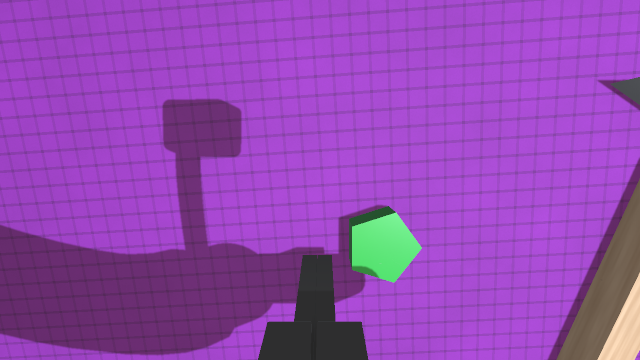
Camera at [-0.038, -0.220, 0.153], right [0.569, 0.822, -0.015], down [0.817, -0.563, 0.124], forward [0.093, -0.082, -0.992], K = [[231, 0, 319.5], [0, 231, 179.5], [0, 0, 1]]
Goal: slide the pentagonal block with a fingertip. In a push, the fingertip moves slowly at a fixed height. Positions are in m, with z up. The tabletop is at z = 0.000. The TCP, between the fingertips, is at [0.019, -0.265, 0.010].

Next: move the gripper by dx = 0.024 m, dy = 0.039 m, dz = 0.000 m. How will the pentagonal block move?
It slides, and turns counterclockwise by about 35° (seen from above).

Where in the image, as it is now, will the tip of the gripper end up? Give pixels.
[388, 259]

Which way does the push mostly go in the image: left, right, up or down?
right

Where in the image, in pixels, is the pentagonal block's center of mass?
[379, 242]

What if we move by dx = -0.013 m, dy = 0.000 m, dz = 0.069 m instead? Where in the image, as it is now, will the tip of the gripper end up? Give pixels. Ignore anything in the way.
[291, 328]

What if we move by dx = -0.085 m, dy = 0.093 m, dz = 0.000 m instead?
[364, 63]

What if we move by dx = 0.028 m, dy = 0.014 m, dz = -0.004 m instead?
[358, 281]
